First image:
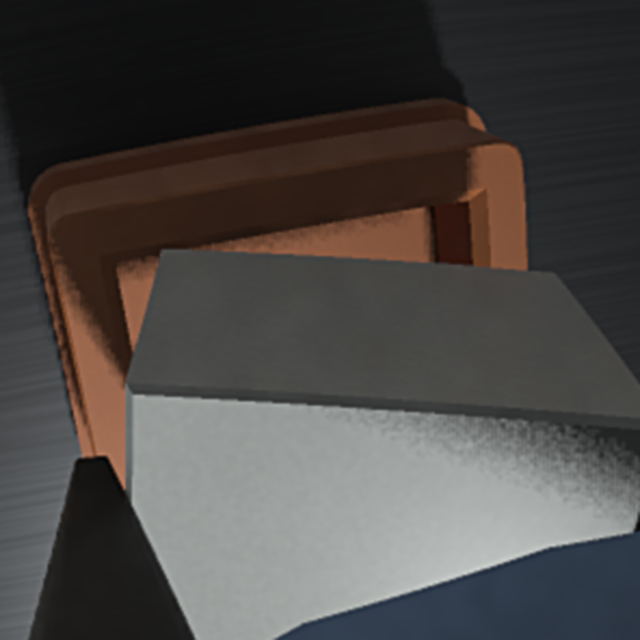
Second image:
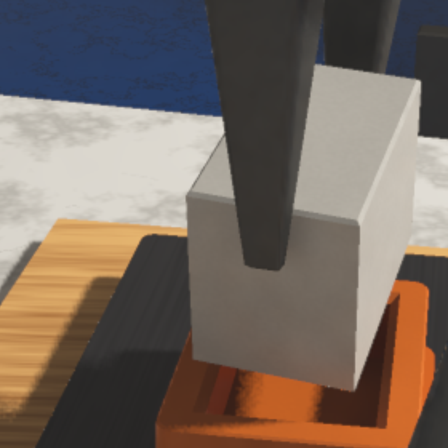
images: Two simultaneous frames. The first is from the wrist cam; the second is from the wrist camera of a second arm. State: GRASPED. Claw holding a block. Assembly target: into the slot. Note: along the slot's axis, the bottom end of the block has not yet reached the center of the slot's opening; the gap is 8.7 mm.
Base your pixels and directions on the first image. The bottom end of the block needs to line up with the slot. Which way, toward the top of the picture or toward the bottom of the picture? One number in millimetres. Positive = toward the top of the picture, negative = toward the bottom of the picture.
0
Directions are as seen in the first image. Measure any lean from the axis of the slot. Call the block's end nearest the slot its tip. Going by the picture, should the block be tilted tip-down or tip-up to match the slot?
tip-down
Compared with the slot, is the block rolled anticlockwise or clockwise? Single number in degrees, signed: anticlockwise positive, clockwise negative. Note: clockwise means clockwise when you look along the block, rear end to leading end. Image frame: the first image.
-9
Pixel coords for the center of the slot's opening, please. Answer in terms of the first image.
[315, 345]
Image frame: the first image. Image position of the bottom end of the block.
[353, 374]
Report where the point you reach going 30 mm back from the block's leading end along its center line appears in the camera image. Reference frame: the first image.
[381, 538]
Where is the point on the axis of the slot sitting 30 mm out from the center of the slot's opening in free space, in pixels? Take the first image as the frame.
[402, 476]
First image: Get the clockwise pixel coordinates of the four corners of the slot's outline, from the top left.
[116, 267], [474, 203], [481, 418], [155, 480]
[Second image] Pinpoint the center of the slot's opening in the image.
[304, 347]
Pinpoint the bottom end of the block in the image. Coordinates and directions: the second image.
[308, 296]
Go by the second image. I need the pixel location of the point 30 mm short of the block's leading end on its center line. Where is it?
[310, 146]
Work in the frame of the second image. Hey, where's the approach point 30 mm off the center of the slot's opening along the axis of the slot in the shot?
[311, 182]
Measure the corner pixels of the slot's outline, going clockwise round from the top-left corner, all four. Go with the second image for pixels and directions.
[244, 284], [390, 295], [376, 422], [204, 407]
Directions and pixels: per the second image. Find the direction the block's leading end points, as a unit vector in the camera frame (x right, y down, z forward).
[-0.02, 0.84, 0.54]
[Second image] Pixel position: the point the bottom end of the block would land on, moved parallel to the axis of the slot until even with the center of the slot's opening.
[306, 342]
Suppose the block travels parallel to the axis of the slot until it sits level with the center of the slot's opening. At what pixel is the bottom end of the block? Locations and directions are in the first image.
[330, 344]
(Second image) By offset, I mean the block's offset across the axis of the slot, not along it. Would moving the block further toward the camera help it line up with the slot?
Yes
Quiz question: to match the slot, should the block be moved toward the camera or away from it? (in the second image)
Toward it
